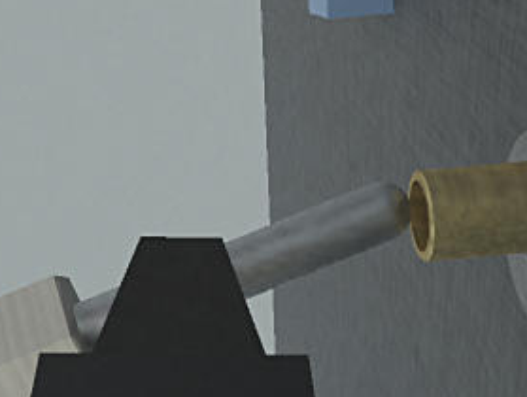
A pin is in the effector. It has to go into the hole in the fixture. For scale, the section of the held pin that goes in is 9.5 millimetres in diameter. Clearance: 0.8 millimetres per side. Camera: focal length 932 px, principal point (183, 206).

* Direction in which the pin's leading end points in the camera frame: [0.93, -0.38, 0.00]
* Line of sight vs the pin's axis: 77°
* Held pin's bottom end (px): (408, 200)

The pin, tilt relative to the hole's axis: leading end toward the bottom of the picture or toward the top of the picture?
Up

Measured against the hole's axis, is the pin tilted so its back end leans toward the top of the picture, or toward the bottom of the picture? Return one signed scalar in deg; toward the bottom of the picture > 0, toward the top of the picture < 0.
+17
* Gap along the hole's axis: 0.4 mm
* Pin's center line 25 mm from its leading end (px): (261, 260)
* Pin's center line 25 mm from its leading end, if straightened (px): (250, 214)
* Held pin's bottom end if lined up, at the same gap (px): (416, 216)

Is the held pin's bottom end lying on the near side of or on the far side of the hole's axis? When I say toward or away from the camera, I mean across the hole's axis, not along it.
Far side

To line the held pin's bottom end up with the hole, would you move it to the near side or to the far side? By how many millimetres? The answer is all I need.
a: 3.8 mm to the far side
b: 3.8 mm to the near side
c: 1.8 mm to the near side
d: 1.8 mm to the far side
b
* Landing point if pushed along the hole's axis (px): (411, 200)
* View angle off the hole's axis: 76°
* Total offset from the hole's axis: 4.6 mm
